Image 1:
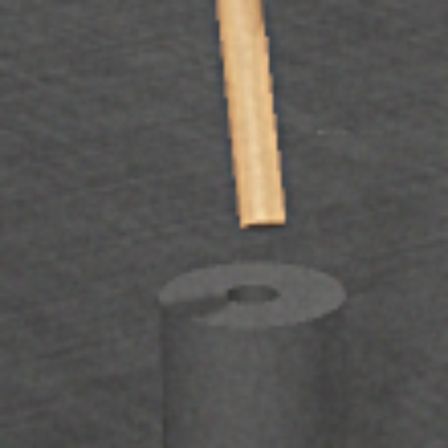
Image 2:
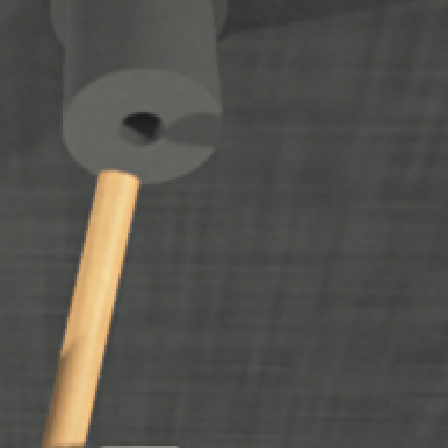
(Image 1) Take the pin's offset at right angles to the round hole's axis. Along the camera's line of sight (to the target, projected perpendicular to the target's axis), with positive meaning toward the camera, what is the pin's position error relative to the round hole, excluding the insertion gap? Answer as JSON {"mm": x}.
{"mm": -3}
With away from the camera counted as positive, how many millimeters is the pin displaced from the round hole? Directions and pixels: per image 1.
3 mm
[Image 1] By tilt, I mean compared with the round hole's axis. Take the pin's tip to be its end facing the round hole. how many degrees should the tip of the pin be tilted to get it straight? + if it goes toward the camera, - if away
-29°
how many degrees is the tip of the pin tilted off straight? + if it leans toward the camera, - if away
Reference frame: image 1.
+29°
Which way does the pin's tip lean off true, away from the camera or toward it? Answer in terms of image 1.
Toward
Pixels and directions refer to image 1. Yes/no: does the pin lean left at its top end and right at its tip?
yes
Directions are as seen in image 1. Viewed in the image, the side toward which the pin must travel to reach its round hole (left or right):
Left
